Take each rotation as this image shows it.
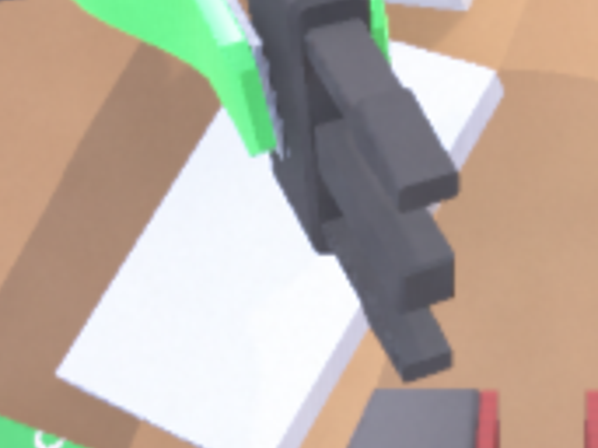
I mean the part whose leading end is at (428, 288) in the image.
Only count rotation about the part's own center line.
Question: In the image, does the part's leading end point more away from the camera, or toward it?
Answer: toward
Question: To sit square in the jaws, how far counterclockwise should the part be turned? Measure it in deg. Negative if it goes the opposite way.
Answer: 5
